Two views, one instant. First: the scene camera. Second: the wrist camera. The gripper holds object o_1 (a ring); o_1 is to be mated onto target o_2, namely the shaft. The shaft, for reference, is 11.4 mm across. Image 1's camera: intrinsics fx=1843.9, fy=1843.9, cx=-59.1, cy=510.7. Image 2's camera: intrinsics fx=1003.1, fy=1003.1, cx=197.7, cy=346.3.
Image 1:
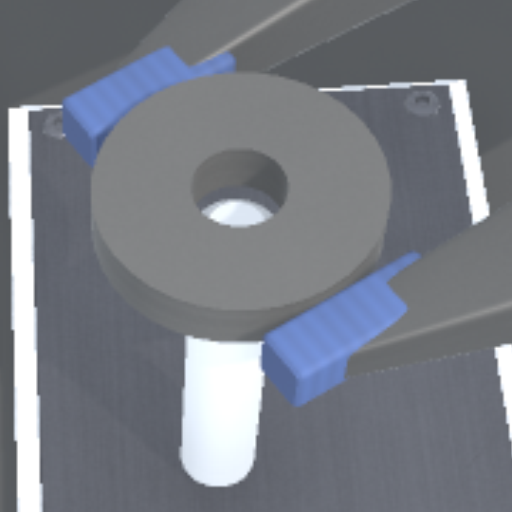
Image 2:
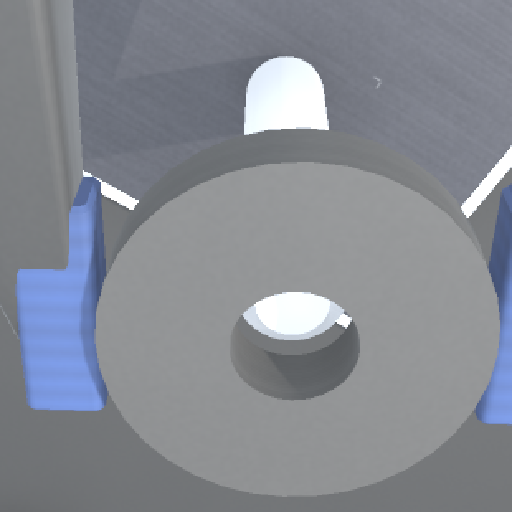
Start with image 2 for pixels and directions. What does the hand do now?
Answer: It's lined up and straight, so guide it straight on.
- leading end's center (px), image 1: (236, 223)
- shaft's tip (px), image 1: (236, 224)
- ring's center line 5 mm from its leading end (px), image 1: (238, 199)
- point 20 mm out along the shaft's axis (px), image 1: (244, 122)
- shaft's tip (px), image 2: (292, 303)
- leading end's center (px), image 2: (292, 305)
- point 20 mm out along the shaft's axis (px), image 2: (297, 429)
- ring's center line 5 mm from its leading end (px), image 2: (293, 333)
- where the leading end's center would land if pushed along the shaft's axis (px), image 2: (292, 303)
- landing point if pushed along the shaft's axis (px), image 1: (236, 224)
